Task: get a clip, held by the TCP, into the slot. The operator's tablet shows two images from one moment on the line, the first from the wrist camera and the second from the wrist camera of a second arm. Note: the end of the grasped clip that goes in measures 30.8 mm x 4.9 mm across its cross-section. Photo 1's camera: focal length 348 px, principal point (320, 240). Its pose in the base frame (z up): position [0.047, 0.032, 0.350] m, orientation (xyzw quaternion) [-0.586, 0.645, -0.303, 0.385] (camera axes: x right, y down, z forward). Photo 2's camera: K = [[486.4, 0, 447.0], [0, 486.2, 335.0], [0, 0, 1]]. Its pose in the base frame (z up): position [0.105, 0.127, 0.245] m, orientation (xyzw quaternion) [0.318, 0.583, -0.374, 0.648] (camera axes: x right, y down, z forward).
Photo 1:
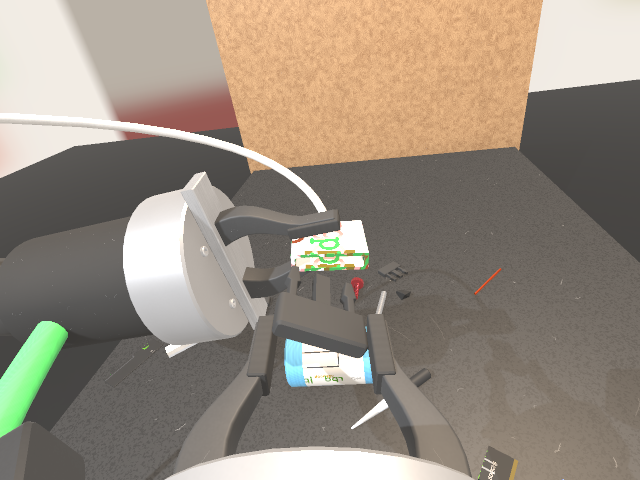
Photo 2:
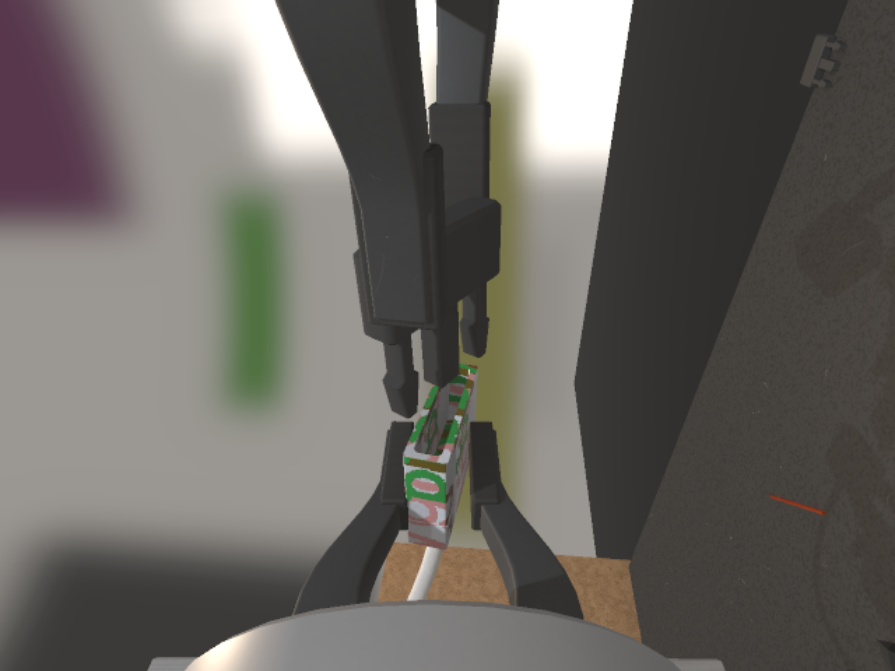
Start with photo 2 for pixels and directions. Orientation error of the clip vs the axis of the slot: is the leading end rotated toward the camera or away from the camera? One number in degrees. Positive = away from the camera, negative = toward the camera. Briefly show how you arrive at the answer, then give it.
If it were straight, the clip would be seen about 53° from end-on
It's seen about 52° from end-on
Its tail end leans 53 - 52 = 1° toward the camera, so its leading end points away from the camera
Final answer: 1

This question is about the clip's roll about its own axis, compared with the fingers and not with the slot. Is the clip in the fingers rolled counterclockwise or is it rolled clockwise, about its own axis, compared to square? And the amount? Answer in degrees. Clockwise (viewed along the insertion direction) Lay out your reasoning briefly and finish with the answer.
Across its leading end, its midline runs from (433, 375) to (451, 382)
Square in the fingers, that would run from (431, 377) to (453, 380)
So it's rolled about 24° clockwise
Final answer: 24° clockwise

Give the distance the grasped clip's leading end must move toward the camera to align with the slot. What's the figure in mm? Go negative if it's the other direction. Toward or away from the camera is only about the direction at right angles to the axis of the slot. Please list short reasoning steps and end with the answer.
Photo 2: leading end at (442, 378), slot at (444, 405)
Photo 1: leading end at (321, 278), slot at (329, 262)
Let g be the gap along the axis, d the offset away from photo 2's camera, and s the offset to the right in photo 2
s ≈ -0.7 mm
In photo 2 it looks 5.7 mm out along the axis: 0.77 g + 0.64 d = 5.7
In photo 1 it looks -4.4 mm across the axis (right is positive): 0.98 d + 0.18 s = -4.4
Solving: g = 11.0 mm, d = -4.4 mm
Final answer: -4.4

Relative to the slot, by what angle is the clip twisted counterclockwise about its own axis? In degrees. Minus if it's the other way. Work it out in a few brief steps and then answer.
Across its leading end, its midline runs from (433, 375) to (451, 382)
Matched to the slot, that would run from (431, 377) to (453, 380)
So it's rolled about 24° clockwise
Final answer: -24
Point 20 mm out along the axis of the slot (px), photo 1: (332, 292)
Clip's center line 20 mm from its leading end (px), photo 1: (320, 311)
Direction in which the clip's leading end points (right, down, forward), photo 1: [0.01, -0.54, 0.84]
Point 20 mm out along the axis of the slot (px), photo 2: (445, 332)
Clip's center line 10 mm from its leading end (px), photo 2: (440, 340)
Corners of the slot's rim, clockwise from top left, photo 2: (447, 365), (470, 368), (441, 456), (412, 451)
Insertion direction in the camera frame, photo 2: [-0.01, 0.85, 0.52]
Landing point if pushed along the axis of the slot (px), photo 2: (442, 418)
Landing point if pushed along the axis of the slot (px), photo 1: (320, 263)

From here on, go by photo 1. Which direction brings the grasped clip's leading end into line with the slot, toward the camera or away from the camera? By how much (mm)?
0.2 mm toward
